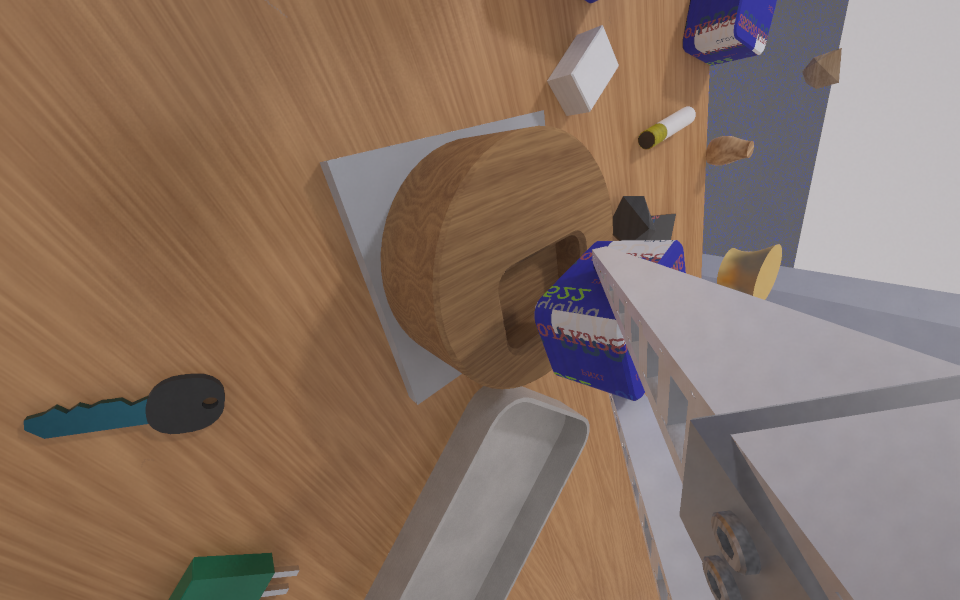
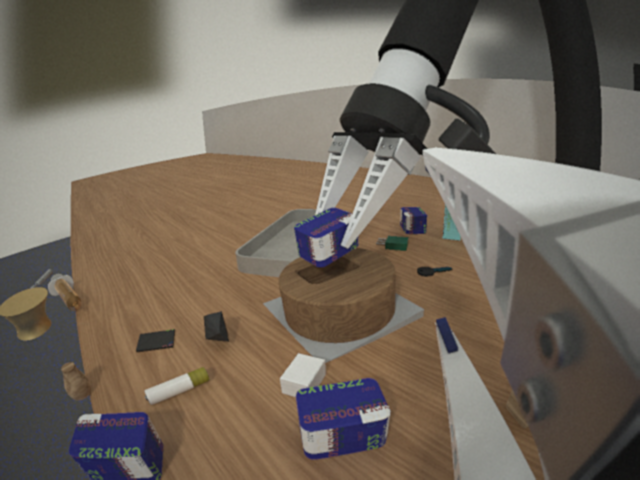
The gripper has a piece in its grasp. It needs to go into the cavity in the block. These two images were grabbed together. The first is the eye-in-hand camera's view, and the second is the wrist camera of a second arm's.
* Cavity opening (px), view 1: [549, 291]
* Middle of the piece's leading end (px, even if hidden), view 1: [577, 306]
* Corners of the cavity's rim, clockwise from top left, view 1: [499, 277], [583, 231], [586, 302], [513, 356]
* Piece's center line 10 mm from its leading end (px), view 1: [605, 310]
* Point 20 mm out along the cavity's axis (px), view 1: [596, 305]
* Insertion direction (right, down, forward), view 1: [-0.64, -0.25, 0.73]
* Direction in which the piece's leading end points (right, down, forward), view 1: [-0.67, -0.12, 0.74]
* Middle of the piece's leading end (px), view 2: [329, 250]
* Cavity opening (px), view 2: [328, 267]
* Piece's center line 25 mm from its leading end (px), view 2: [325, 223]
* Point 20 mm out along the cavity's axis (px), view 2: [325, 245]
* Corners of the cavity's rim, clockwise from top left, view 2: [294, 269], [339, 253], [362, 265], [314, 284]
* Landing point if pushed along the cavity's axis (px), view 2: [330, 266]
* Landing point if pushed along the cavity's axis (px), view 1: [544, 296]

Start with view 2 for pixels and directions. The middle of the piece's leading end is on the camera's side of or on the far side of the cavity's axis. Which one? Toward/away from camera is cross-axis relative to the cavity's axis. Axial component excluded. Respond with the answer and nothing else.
Far side

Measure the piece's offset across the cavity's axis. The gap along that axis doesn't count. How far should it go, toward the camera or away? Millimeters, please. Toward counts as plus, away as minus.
+1.9 mm

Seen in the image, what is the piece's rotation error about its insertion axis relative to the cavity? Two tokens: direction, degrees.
anticlockwise 8

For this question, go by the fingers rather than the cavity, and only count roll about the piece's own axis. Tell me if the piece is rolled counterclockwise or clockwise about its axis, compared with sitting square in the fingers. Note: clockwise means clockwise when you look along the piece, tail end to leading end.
Counterclockwise

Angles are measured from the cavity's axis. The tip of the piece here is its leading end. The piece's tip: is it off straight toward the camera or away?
Away, by 8°.

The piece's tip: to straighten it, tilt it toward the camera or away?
Toward, by 8°.

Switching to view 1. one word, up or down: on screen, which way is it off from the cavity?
down

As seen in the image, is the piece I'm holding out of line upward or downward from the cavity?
downward

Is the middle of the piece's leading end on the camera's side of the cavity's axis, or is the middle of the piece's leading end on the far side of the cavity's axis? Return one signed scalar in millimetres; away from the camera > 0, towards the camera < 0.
-2.0

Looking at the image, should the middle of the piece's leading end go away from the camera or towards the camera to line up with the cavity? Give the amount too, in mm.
Away, 2.0 mm
